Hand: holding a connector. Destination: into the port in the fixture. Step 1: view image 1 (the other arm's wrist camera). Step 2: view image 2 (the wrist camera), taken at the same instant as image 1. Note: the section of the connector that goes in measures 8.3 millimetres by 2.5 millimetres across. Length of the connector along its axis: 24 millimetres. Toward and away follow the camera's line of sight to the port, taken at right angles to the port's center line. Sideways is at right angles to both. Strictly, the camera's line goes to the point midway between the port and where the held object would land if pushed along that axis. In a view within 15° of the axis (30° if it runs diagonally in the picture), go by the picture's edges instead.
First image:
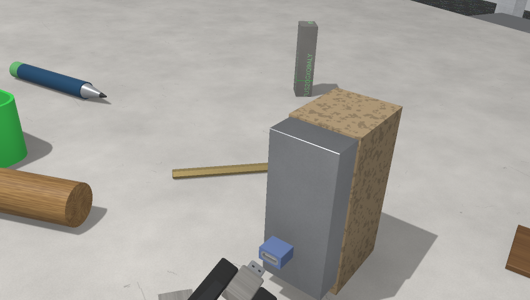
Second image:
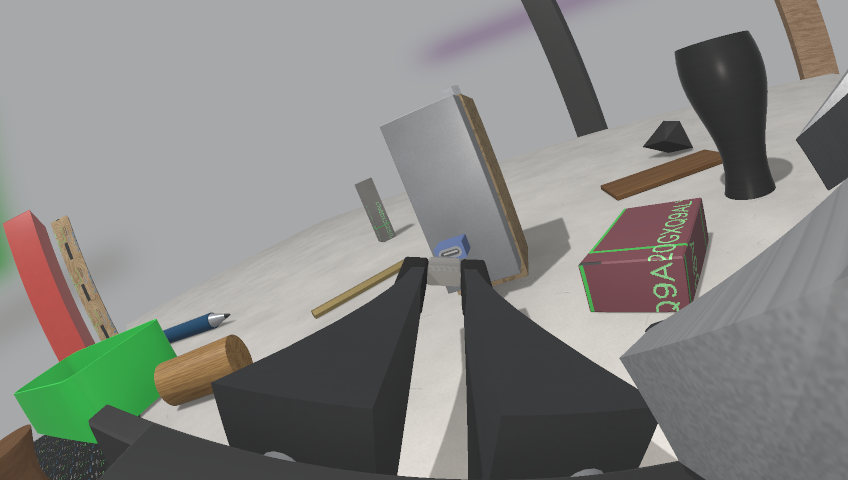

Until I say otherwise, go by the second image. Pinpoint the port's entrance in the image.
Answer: [450, 253]
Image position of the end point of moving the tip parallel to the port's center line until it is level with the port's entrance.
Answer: [448, 252]
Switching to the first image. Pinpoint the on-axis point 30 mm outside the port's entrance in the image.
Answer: [229, 294]
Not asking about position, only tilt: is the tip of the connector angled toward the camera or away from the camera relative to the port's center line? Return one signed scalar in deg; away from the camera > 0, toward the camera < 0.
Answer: 6
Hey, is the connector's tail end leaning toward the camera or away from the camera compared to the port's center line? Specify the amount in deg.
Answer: Toward, 6°
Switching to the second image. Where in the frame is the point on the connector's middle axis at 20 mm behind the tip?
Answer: [444, 274]
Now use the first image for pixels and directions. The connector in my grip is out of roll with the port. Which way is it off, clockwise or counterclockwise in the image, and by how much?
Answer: Clockwise, by 24°.
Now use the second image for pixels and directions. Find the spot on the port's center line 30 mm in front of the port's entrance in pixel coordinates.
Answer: [434, 280]
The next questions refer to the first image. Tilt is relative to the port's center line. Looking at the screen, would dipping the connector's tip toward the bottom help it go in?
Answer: Yes
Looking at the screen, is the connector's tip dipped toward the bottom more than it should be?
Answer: No
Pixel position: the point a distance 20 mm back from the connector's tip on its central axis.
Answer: [238, 293]
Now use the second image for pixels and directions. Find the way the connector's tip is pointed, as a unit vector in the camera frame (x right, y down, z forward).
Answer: [0.06, -0.23, 0.97]
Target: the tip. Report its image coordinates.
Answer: [444, 259]
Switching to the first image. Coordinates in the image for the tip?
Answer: [258, 265]
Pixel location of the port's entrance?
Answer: [269, 258]
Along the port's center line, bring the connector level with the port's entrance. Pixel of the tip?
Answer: [268, 256]
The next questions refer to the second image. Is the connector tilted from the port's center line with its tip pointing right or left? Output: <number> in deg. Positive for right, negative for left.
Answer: -7
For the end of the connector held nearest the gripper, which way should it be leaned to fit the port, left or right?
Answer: left
